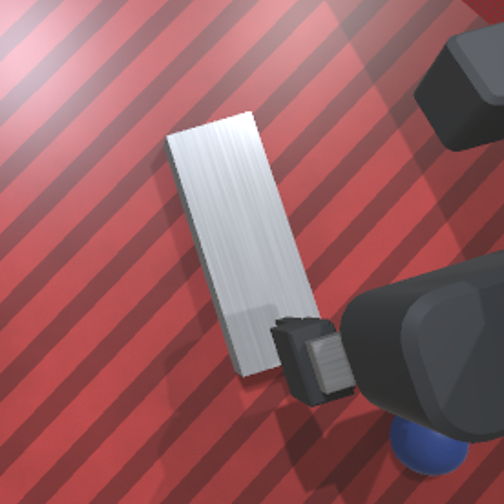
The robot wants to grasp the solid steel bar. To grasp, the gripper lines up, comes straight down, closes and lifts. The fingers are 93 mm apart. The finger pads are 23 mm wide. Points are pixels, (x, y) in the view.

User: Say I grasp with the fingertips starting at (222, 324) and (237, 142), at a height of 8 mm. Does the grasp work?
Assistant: No.
